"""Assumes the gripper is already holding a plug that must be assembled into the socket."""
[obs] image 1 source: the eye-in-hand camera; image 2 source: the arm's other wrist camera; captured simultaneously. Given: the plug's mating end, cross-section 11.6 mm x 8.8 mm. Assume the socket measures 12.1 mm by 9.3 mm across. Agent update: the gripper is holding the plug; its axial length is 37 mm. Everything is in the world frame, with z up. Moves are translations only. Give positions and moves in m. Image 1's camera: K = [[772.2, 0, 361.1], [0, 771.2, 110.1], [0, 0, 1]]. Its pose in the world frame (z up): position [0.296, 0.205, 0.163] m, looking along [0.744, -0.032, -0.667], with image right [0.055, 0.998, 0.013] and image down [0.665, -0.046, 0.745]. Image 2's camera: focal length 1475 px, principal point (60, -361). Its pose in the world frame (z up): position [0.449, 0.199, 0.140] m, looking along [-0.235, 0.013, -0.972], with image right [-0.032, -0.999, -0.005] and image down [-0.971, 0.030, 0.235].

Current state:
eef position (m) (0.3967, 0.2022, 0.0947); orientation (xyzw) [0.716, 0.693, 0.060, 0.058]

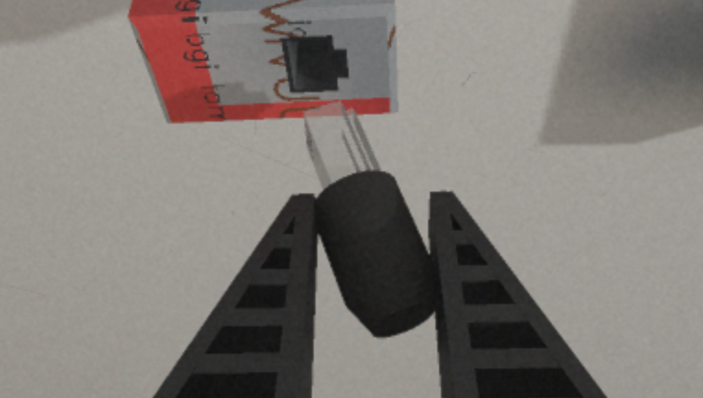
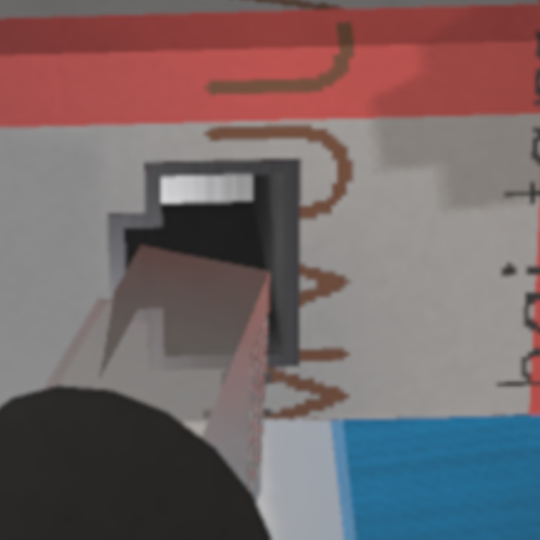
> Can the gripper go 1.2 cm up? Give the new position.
(0.3967, 0.2022, 0.1067)

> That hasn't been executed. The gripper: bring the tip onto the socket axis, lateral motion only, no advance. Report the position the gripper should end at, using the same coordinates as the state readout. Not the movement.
(0.3938, 0.2000, 0.0947)
